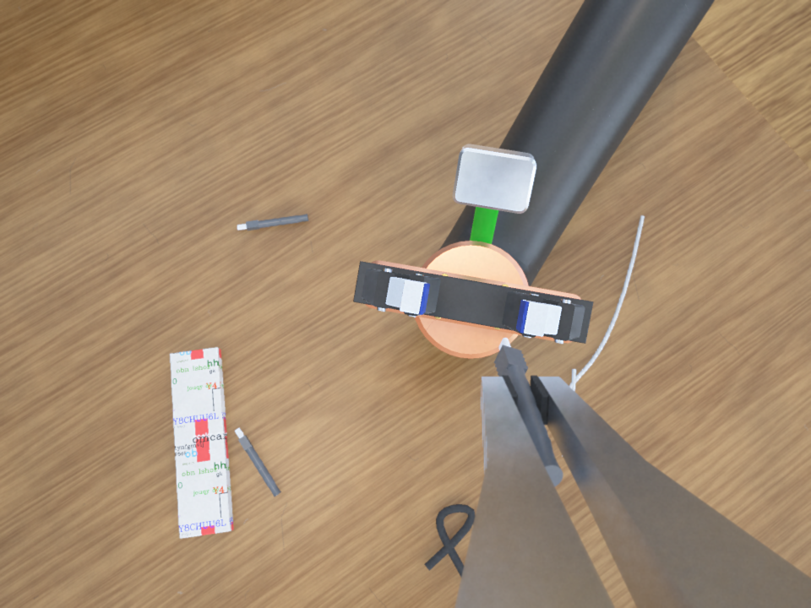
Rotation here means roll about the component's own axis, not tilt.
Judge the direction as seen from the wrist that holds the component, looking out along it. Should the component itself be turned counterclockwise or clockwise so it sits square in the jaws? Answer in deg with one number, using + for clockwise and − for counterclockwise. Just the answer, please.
-20
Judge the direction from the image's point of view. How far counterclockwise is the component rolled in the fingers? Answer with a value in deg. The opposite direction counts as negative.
-20
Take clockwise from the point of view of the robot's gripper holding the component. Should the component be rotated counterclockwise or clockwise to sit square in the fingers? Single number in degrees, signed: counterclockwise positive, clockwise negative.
+20
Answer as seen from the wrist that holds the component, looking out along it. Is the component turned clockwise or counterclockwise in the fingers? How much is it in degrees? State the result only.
Clockwise, 20°
